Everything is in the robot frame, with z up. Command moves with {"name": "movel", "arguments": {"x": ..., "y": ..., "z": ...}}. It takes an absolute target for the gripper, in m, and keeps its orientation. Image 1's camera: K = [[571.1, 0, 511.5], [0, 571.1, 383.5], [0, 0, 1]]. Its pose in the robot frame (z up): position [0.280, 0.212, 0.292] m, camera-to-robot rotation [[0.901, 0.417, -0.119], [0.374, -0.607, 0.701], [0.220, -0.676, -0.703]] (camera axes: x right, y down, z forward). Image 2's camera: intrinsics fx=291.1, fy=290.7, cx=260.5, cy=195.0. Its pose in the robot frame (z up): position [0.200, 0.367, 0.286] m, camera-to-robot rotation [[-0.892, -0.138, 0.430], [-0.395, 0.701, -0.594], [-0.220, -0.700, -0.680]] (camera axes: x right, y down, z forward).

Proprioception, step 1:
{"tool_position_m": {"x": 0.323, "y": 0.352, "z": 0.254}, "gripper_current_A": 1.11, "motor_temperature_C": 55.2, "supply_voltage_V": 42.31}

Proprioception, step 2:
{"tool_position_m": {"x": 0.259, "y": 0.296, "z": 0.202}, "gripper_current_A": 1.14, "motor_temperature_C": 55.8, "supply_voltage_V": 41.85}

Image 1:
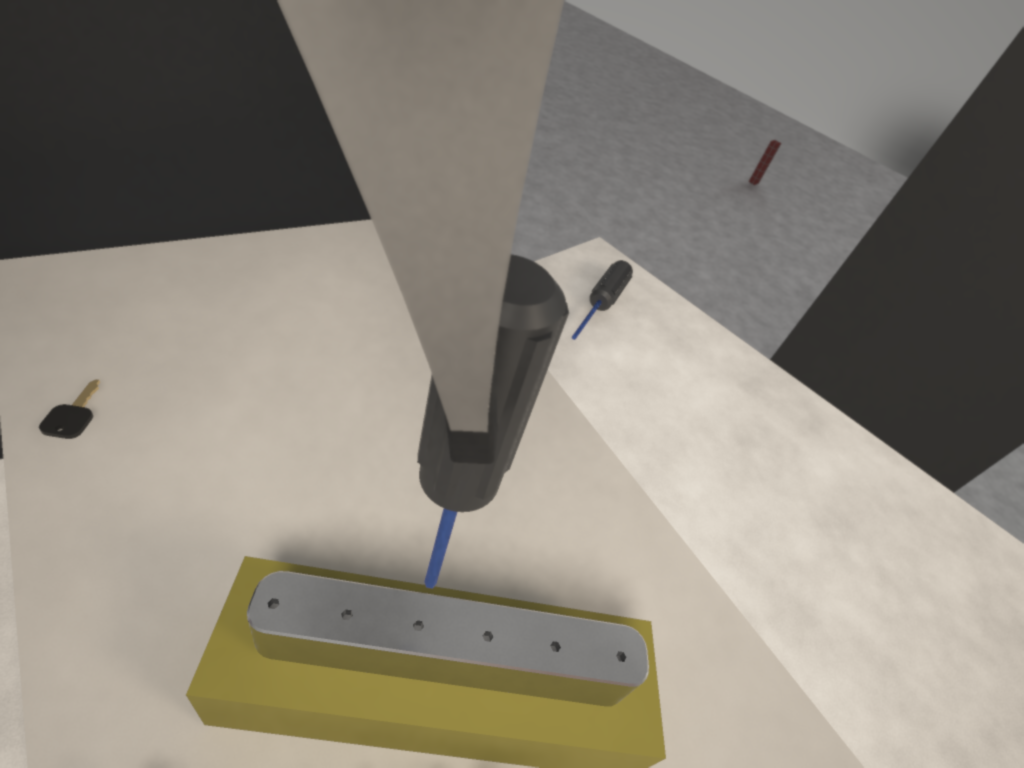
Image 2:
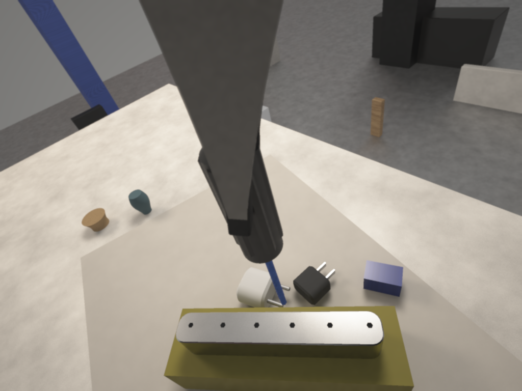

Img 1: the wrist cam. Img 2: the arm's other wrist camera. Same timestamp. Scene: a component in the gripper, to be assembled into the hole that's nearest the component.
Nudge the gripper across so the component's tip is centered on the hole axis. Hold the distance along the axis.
{"name": "movel", "arguments": {"x": 0.259, "y": 0.296, "z": 0.202}}
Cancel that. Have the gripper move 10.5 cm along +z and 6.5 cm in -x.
{"name": "movel", "arguments": {"x": 0.194, "y": 0.296, "z": 0.307}}
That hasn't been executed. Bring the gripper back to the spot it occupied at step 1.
{"name": "movel", "arguments": {"x": 0.323, "y": 0.352, "z": 0.254}}
